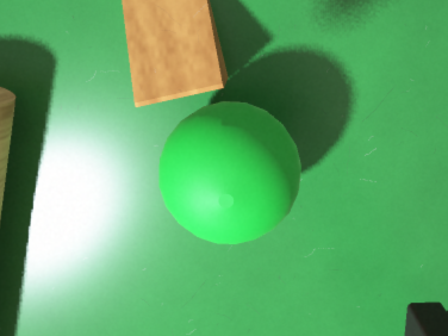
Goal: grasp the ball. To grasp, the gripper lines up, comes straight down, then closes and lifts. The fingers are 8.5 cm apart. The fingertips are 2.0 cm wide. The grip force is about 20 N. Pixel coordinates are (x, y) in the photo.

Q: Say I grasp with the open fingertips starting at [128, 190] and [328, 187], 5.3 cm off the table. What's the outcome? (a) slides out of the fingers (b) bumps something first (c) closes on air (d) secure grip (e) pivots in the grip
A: a
